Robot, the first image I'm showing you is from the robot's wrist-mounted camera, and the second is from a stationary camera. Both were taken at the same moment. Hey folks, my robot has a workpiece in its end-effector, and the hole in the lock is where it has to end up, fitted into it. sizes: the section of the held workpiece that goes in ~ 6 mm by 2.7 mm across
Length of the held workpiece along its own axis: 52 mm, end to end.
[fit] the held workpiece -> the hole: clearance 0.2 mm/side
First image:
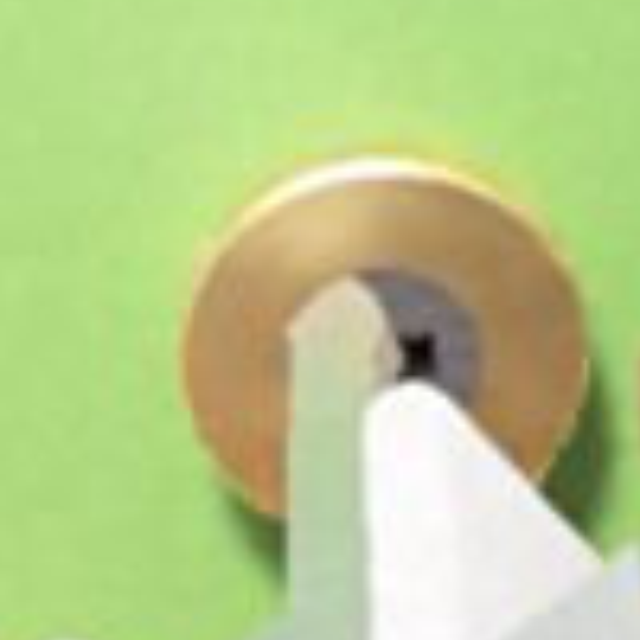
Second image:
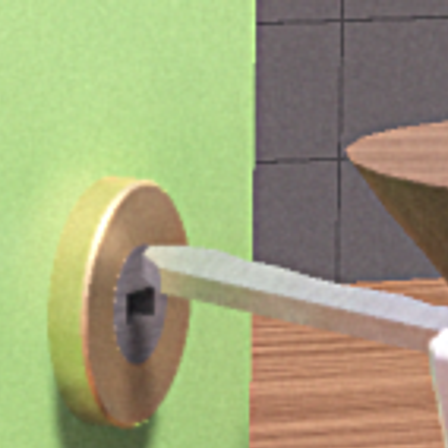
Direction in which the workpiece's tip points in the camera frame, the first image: [0.03, -0.57, 0.82]
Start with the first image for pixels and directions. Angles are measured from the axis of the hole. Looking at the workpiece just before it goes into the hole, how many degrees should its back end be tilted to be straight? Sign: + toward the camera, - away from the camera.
+7°
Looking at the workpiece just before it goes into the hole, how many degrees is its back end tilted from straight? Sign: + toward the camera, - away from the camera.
-7°
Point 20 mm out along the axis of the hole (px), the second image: [321, 321]
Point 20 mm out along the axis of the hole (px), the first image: [391, 502]
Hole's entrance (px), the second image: [140, 304]
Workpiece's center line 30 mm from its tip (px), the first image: [353, 579]
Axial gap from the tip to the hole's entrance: 1.7 mm
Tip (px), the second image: [147, 261]
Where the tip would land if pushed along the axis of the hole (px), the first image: [346, 292]
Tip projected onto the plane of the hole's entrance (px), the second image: [132, 260]
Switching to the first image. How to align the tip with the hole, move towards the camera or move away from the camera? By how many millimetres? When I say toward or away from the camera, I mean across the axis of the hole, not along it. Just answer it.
Away, 4.6 mm
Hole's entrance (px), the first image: [383, 362]
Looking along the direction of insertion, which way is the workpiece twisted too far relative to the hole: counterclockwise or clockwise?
counterclockwise
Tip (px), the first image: [346, 302]
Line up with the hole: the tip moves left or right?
Right
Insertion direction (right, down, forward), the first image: [0.03, -0.47, 0.88]
